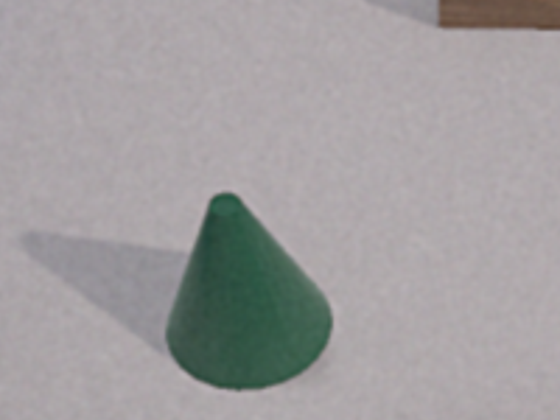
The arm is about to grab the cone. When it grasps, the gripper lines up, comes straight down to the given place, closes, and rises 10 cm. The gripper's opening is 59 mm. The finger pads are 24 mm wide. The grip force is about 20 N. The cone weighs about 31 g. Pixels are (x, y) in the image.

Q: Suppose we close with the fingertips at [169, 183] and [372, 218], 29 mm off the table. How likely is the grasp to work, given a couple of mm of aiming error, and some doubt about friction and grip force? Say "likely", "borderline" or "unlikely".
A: unlikely
